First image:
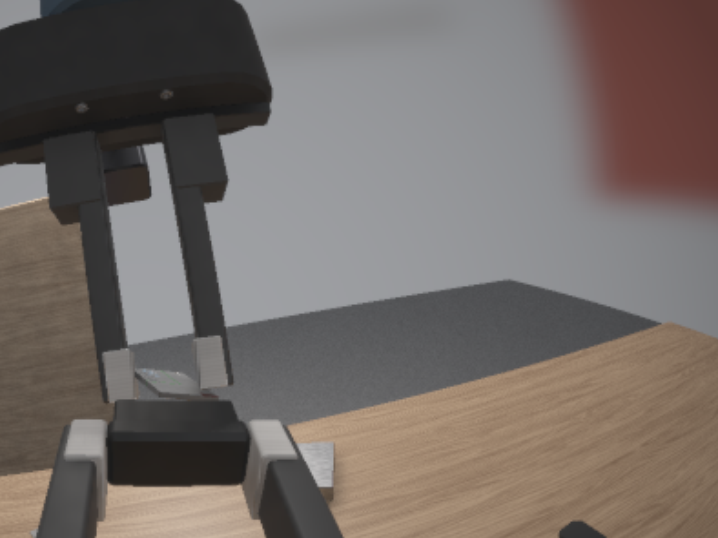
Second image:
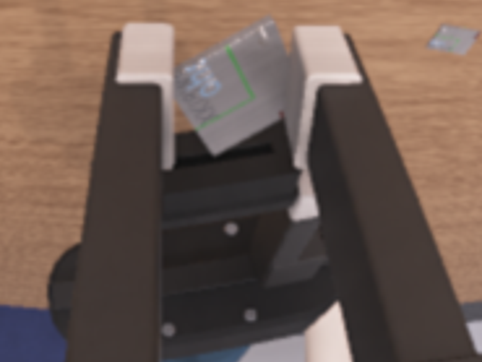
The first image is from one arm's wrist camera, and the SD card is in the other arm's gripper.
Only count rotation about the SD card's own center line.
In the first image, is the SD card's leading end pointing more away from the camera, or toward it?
toward
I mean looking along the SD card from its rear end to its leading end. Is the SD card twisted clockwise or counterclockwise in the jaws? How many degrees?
22° counterclockwise
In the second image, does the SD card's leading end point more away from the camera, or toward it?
away
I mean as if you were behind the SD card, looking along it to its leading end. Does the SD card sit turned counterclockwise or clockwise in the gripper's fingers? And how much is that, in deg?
22° counterclockwise
